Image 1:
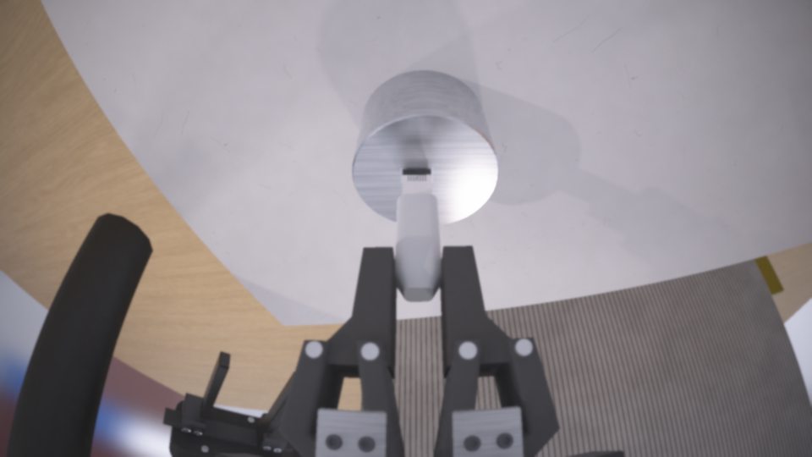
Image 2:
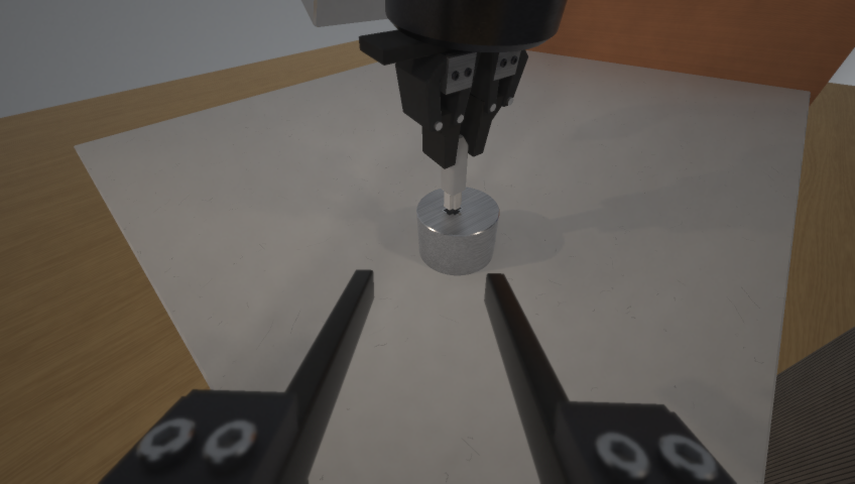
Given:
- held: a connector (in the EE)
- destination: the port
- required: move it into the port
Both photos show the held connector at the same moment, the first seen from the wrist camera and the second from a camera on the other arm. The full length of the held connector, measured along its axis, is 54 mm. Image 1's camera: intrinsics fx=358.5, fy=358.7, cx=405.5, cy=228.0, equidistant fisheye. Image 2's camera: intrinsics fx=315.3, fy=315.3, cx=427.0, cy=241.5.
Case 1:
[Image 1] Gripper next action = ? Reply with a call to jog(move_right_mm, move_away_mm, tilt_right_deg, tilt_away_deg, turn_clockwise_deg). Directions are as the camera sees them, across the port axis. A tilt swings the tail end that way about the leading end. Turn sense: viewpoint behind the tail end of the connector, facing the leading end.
jog(0.0, 0.0, 0, 0, 0)
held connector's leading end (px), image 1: (417, 180)
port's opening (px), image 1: (416, 175)
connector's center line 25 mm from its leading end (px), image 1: (417, 226)
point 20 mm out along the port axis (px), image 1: (417, 209)
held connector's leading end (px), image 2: (452, 205)
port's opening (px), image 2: (452, 209)
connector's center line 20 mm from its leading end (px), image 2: (453, 182)
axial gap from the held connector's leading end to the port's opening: 3.3 mm
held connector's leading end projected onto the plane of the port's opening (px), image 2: (452, 209)
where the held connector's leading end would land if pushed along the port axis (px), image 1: (416, 175)
